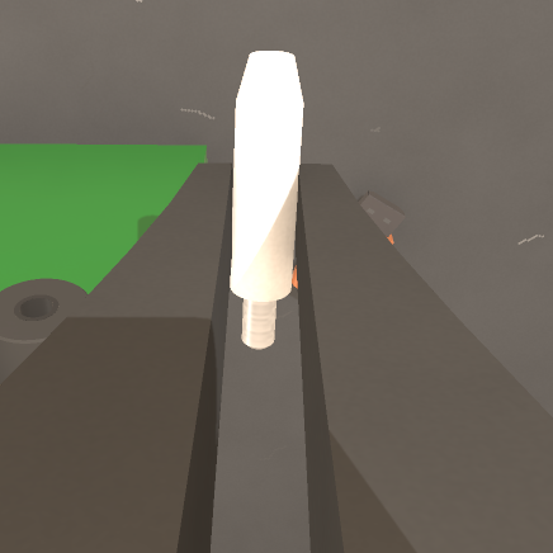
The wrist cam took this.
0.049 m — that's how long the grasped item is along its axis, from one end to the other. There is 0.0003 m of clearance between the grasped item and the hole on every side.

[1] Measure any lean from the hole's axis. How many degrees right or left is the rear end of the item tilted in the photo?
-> 2.9° right.
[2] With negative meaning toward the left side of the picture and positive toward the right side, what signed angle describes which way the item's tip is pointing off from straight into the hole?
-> -2.9°
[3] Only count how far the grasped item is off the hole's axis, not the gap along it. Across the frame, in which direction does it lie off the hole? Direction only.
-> right
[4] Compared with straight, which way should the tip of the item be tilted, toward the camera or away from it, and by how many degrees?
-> Away from the camera, 5.1°
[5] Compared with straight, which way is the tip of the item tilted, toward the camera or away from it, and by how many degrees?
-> Toward the camera, 5.1°
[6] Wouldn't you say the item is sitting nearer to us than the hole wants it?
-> Yes
